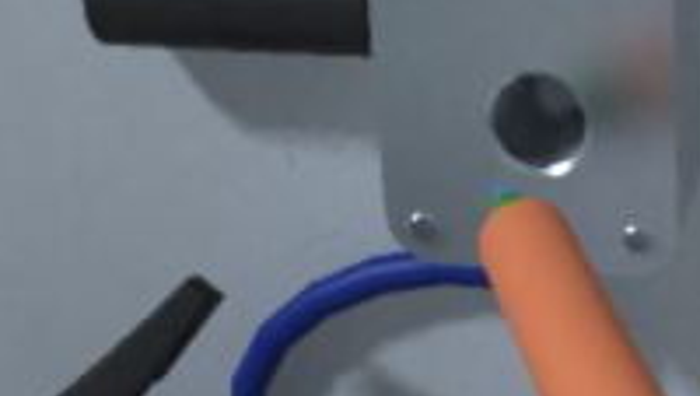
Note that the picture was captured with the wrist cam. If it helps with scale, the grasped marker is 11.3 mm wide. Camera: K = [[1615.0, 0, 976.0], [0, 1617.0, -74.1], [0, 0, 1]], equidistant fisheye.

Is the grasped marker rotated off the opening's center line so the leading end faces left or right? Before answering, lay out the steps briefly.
Leading end at (500, 190)
30 mm back along its center line: (556, 307)
If it were straight, that would be at (433, 294)
The difference has a component of 114.2 px right
At about 8.78 px/mm, that's 114.2 / 8.78 = 13.0 mm
Its back end leans asin(13.0 / 30) = 26° that way, so its leading end points left
=> left
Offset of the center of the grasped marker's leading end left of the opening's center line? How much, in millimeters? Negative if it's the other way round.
+2.2
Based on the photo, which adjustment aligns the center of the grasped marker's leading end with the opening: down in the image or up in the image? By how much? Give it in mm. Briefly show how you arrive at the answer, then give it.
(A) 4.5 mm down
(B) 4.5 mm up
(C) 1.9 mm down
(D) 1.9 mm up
Leading end at (500, 190), opening at (536, 124)
Gap along the axis ≈ 12.0 mm
Pushed straight in, it lands at (523, 155)
Its miss has a component of 32.0 px down in the image
Scale that way ≈ 7.18 px/mm
Offset = 32.0 / 7.18 = 4.5 mm
=> B
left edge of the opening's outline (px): (490, 123)
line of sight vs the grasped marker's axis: 28°
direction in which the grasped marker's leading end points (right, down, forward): [-0.45, -0.29, 0.84]
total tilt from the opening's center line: 26°
